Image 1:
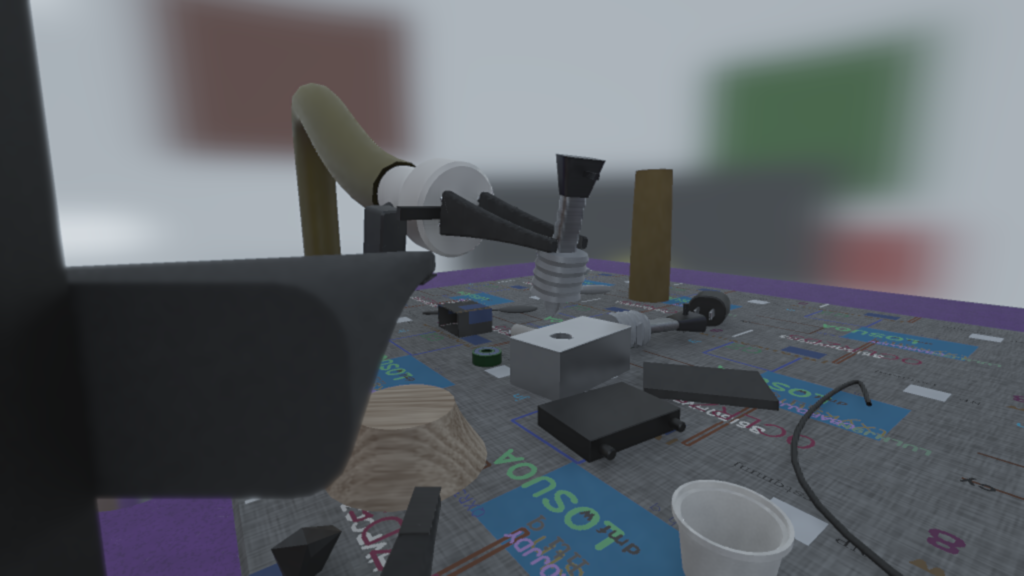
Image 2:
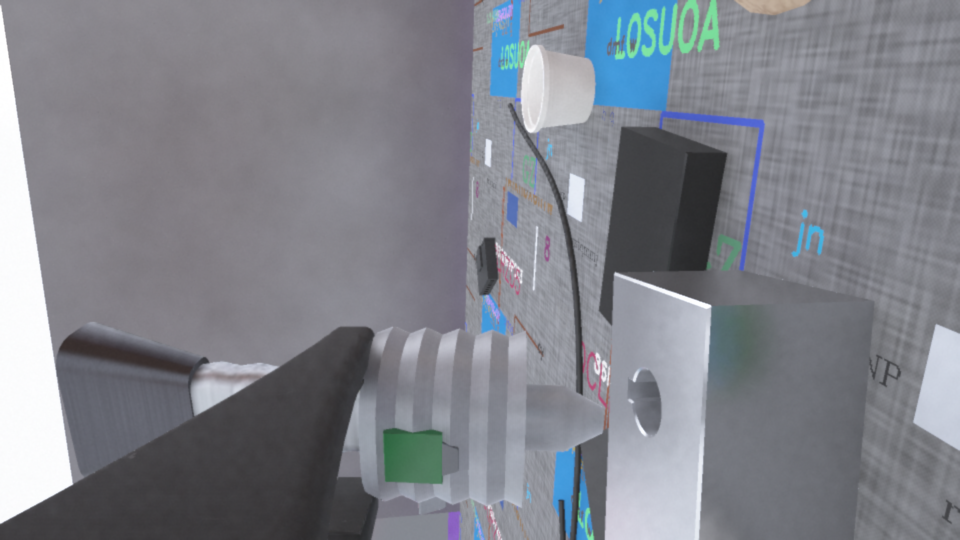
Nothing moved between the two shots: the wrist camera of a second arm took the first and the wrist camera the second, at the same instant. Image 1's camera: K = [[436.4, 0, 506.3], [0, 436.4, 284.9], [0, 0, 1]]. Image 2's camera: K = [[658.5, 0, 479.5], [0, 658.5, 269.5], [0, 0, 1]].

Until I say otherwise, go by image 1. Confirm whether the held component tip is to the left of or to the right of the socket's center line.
left

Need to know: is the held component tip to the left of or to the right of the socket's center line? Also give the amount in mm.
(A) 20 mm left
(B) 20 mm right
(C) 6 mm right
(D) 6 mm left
D

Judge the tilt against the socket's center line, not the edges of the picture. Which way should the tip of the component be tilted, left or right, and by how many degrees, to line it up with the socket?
Right, 10 degrees

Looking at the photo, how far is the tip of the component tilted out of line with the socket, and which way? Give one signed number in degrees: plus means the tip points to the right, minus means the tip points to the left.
-10°

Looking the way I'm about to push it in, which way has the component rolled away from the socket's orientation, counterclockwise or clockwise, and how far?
Clockwise, 12°.

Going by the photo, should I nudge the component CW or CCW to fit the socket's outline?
Nudge it 12° CCW.

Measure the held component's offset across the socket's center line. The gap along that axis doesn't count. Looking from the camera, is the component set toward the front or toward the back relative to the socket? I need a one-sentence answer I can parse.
It is set toward the back.

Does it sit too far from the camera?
Yes.

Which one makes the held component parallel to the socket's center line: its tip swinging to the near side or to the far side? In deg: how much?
near side, 10°
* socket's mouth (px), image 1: [560, 335]
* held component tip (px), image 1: [551, 314]
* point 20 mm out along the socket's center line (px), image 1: [560, 303]
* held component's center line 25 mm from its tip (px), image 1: [558, 276]
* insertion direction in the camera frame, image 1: [0.01, 0.98, 0.17]
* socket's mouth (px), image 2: [645, 402]
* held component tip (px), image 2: [601, 419]
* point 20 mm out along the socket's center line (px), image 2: [547, 407]
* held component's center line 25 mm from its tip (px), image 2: [464, 414]
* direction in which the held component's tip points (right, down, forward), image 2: [1.00, 0.03, -0.05]
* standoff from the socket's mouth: 12 mm
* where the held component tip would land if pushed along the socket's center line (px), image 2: [663, 415]
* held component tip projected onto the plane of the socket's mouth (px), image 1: [551, 333]

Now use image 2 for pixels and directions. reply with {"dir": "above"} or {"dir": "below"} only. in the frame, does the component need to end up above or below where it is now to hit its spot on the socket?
{"dir": "above"}

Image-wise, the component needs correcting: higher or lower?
Higher
